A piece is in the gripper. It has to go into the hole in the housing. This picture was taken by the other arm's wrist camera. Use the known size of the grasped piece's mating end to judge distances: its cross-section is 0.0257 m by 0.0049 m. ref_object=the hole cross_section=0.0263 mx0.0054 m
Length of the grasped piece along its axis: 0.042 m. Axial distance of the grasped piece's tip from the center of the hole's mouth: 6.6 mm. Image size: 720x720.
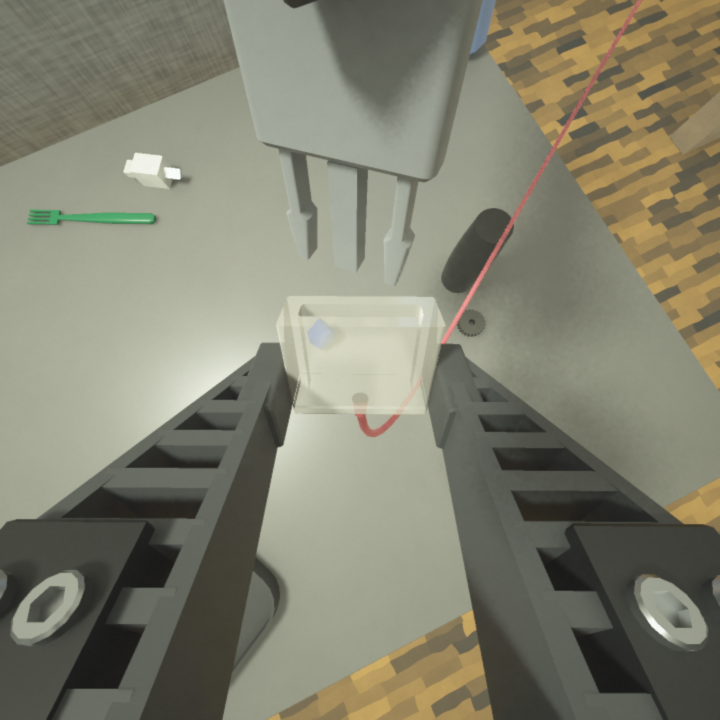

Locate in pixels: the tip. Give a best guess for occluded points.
(349, 264)
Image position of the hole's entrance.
(360, 310)
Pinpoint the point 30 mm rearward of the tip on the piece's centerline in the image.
(347, 89)
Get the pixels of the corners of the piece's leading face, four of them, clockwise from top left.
(308, 243), (402, 271), (395, 286), (298, 257)
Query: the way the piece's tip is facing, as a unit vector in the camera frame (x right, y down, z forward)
[-0.02, 0.51, 0.86]
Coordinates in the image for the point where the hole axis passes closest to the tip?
(361, 281)
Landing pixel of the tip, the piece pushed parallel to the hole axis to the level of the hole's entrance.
(350, 291)
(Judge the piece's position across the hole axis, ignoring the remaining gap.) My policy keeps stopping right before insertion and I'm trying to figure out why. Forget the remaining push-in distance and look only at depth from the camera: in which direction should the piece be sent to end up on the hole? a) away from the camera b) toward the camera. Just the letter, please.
b
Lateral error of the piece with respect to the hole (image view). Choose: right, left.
Left
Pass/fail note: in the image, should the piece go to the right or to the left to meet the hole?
To the right
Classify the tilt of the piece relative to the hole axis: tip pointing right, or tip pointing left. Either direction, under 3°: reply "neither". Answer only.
neither
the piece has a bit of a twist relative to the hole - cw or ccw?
cw
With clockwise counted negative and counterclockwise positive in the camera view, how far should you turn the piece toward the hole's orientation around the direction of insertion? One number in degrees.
+22°
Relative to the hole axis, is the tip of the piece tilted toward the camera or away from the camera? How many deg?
Away, 20°
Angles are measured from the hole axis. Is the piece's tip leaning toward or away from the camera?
It's leaning away from the camera.
